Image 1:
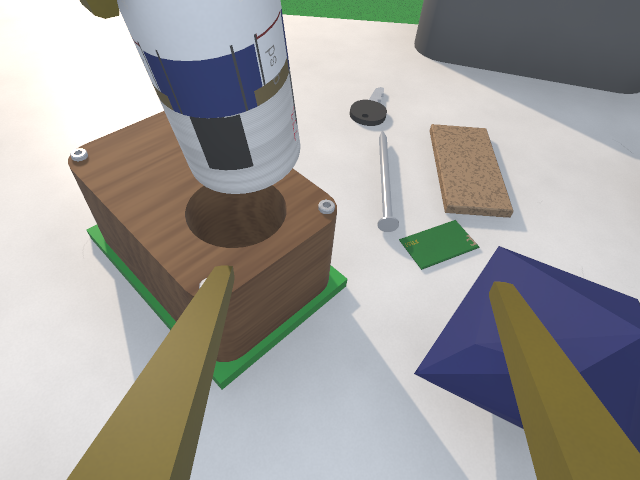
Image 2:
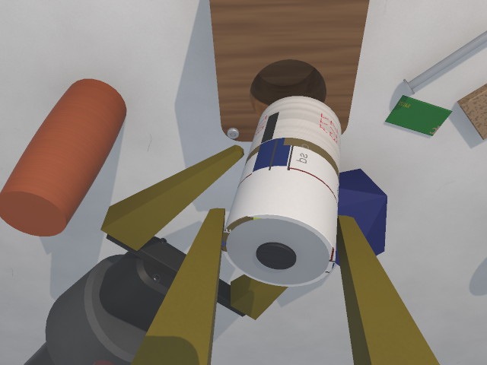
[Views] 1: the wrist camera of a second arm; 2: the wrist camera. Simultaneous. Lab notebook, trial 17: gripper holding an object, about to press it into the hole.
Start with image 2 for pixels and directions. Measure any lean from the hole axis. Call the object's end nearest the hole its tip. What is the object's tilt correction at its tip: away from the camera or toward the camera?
The tip needs 1.6° toward the camera.
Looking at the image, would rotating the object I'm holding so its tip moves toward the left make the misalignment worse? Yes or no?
No
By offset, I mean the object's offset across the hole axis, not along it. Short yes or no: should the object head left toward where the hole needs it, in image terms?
Yes
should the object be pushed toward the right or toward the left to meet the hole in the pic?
toward the left
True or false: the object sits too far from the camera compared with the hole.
True
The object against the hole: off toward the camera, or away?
away
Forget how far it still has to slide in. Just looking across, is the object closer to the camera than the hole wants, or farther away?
farther away
